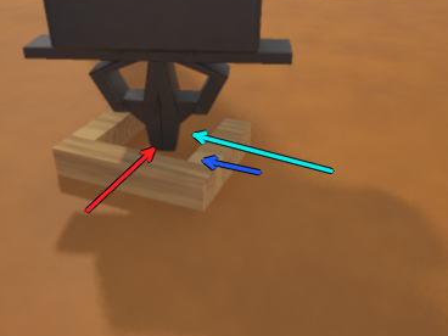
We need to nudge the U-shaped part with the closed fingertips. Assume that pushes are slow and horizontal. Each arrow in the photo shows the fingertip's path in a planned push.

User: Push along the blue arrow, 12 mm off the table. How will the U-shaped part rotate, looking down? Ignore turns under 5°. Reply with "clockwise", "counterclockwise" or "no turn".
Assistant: no turn
